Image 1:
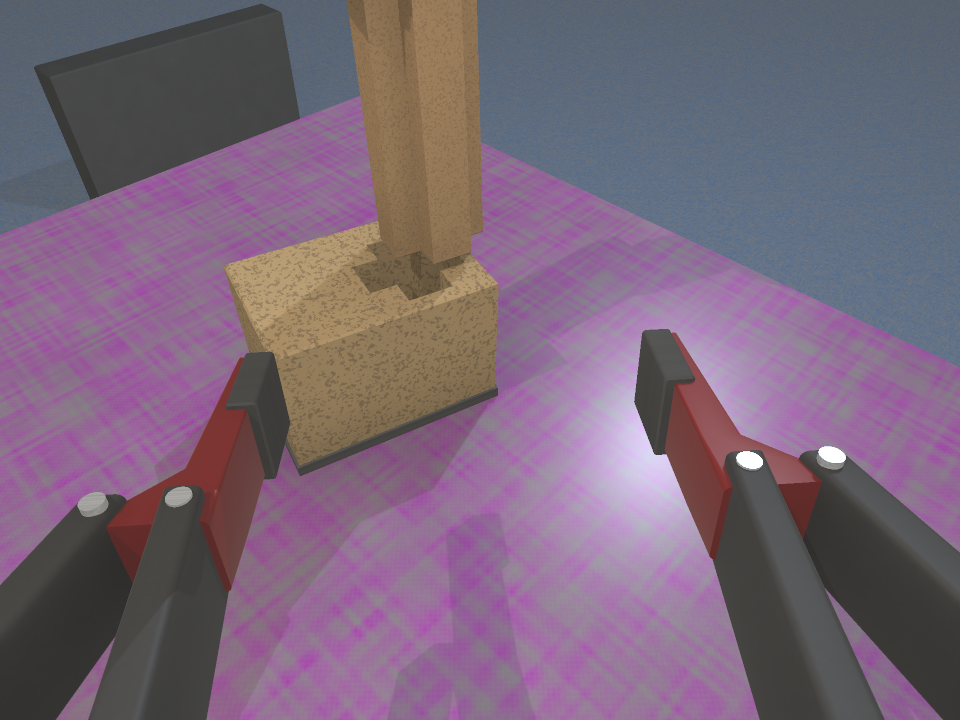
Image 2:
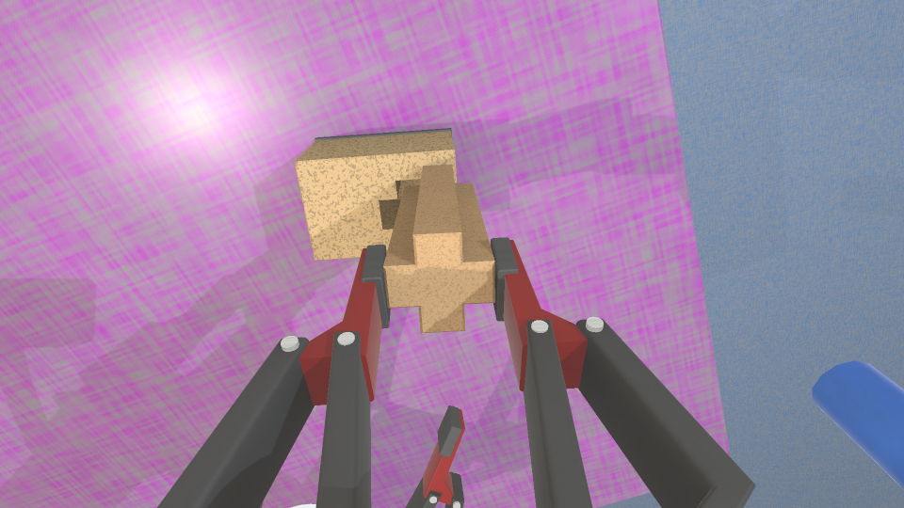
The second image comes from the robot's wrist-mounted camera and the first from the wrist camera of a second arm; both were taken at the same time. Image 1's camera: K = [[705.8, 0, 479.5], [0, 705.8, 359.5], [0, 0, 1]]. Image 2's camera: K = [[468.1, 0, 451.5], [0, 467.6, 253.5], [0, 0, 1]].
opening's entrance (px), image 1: (408, 265)
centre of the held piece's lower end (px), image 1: (432, 236)
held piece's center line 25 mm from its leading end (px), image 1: (427, 178)
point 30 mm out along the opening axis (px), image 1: (403, 195)
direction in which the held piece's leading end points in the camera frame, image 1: [0.03, 0.74, 0.68]
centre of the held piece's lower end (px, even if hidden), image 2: (439, 197)
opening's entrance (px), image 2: (414, 212)
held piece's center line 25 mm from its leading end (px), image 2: (439, 211)
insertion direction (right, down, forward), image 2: [-0.05, -0.42, 0.91]
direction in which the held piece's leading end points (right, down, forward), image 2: [-0.03, -0.38, 0.93]
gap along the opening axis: 3.0 mm
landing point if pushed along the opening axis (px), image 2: (439, 196)
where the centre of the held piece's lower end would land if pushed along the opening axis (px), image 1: (432, 242)

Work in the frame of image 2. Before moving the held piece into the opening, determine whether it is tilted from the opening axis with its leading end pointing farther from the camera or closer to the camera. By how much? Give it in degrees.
3° farther

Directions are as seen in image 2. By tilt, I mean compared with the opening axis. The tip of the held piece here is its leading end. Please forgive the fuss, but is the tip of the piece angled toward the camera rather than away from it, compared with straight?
No

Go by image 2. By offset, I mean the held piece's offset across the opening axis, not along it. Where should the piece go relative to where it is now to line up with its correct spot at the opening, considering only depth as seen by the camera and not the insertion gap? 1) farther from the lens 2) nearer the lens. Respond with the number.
1

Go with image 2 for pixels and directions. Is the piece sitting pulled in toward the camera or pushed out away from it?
Pulled in toward the camera, 9.9 mm.

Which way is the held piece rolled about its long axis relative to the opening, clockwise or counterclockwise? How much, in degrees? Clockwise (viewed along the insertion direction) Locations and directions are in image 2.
1° clockwise

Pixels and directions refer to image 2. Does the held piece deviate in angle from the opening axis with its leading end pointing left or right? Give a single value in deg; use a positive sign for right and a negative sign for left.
1
